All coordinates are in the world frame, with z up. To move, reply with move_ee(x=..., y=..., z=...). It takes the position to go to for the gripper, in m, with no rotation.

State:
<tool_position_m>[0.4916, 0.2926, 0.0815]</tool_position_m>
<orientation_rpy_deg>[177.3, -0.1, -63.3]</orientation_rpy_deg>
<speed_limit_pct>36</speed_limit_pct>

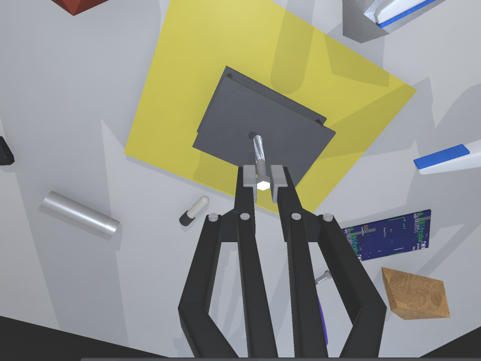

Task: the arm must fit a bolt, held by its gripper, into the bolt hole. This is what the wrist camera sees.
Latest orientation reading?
[177.3, -0.1, -63.3]
